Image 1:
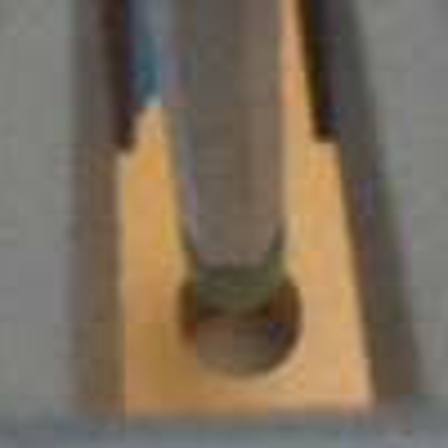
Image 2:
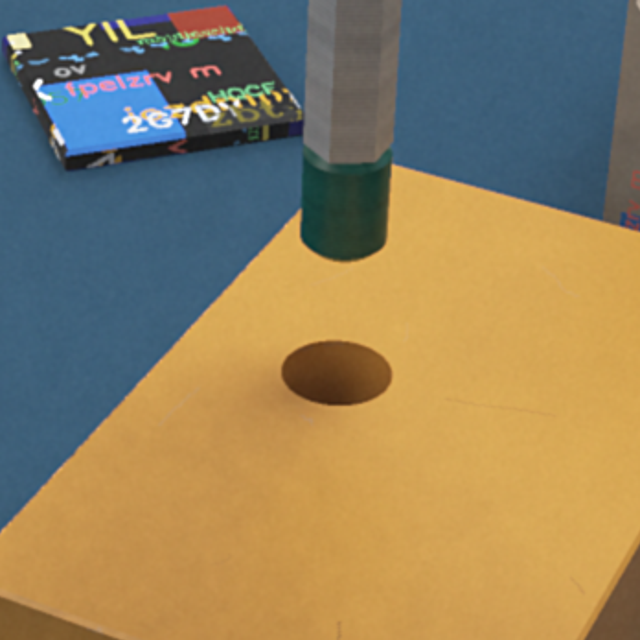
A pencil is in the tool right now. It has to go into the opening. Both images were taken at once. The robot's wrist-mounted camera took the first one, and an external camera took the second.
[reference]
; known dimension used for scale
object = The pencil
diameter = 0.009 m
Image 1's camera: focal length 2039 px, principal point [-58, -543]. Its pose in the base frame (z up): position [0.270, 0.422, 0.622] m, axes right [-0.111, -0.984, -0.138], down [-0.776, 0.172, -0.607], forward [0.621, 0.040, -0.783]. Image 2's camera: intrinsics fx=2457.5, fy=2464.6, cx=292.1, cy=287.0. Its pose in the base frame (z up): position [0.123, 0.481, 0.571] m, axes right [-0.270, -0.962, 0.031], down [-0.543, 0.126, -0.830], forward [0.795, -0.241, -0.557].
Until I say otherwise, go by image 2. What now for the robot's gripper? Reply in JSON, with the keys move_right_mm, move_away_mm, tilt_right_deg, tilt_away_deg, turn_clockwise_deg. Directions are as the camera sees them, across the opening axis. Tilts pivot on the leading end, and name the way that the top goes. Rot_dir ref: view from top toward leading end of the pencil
{"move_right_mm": 0.0, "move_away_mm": 0.0, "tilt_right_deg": 0, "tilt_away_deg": 0, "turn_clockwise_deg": 0}
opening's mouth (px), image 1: [239, 311]
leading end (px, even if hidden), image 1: [234, 260]
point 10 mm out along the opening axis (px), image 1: [236, 281]
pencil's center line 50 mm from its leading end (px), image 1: [216, 43]
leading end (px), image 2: [343, 243]
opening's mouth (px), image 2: [336, 372]
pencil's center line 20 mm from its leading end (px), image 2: [351, 71]
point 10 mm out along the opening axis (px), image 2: [340, 294]
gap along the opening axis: 16.2 mm
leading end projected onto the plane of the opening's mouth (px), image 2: [336, 372]
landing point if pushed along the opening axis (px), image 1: [239, 311]
